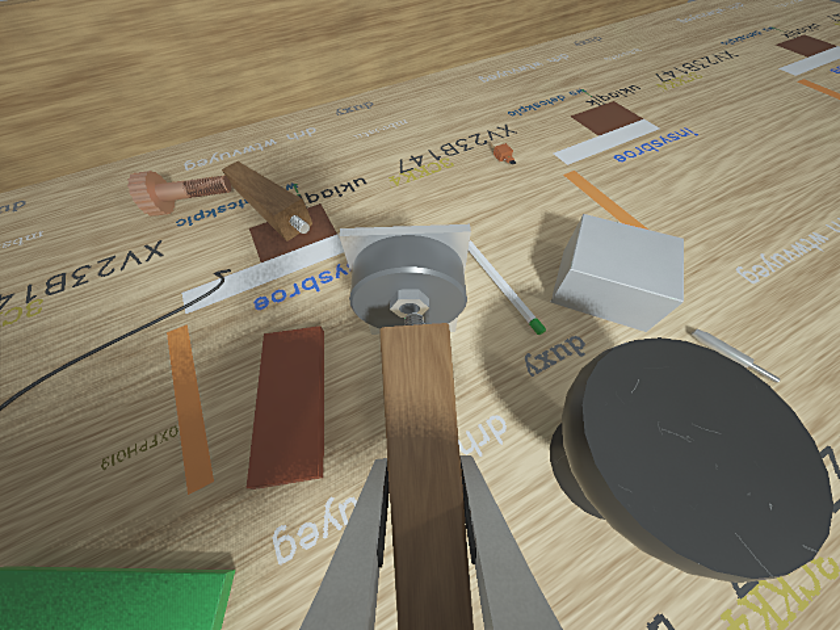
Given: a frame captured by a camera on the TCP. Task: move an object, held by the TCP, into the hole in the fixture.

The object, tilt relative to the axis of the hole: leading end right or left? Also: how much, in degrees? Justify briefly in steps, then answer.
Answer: Leading end at (413, 319)
50 mm back along its center line: (420, 418)
If it were straight, that would be at (415, 424)
The difference has a component of 5.0 px right
At about 2.5 px/mm, that's 5.0 / 2.5 = 2.0 mm
Its tail end leans asin(2.0 / 50) = 2° that way, so its leading end points left
Final answer: 2 degrees left
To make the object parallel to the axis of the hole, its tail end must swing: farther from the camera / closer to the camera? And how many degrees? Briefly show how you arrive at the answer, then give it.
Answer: If it were straight, the object would be seen about 60° from end-on
It's seen about 51° from end-on
Its tail end leans 60 - 51 = 9° closer to the camera, so its leading end points farther from the camera
Final answer: 9 degrees farther
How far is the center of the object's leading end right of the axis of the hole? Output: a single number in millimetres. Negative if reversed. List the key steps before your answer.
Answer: Leading end at (413, 319), hole at (409, 308)
Gap along the axis ≈ 6.2 mm
Pushed straight in, it lands at (413, 308)
Its miss has a component of 4.1 px right
Scale that way ≈ 2.0 px/mm
Offset = 4.1 / 2.0 = 2.0 mm
Final answer: 2.0
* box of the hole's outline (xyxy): [399, 303, 420, 314]
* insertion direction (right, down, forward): [-0.03, -0.86, 0.51]
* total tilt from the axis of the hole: 9 degrees
